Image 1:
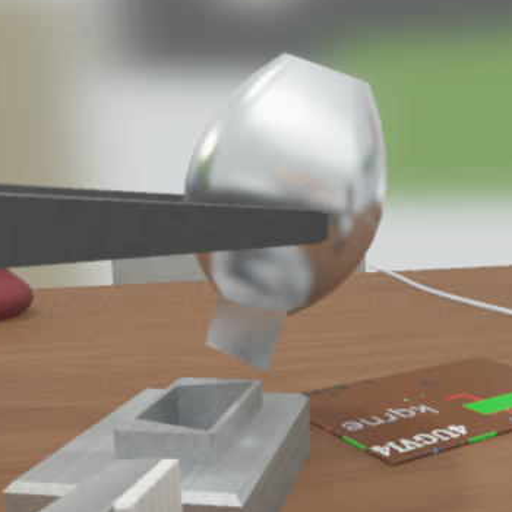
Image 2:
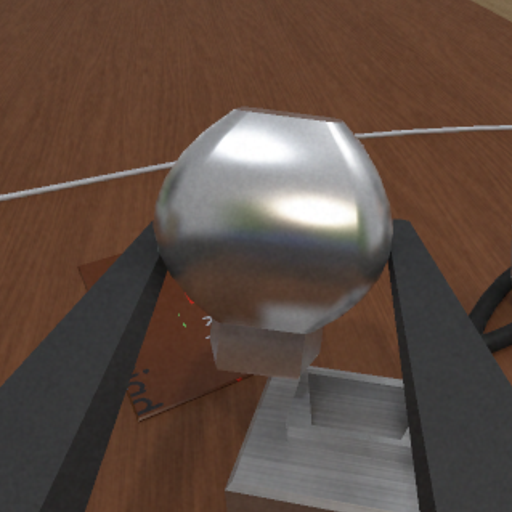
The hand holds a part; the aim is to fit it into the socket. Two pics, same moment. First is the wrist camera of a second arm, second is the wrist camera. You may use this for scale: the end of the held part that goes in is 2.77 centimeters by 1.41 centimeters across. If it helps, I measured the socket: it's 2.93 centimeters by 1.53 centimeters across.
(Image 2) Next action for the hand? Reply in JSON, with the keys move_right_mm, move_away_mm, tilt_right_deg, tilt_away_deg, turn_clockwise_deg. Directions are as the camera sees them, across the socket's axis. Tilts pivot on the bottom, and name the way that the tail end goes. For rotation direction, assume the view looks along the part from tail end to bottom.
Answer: {"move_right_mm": 23.4, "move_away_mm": -8.4, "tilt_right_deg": -8, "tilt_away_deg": -19, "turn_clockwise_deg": 10}
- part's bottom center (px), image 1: (243, 339)
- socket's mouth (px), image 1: (195, 402)
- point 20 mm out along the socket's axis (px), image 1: (189, 298)
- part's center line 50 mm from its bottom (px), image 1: (312, 117)
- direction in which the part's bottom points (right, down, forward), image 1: [-0.32, 0.90, 0.30]
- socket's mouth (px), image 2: (361, 406)
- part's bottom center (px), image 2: (260, 362)
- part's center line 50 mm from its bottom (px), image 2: (285, 155)
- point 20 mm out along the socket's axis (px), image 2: (363, 340)
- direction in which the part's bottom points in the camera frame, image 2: [-0.13, 0.98, 0.16]
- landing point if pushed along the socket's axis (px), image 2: (262, 382)
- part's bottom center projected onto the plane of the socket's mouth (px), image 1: (244, 368)
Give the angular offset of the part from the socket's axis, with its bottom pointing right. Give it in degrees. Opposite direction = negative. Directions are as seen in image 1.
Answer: -18
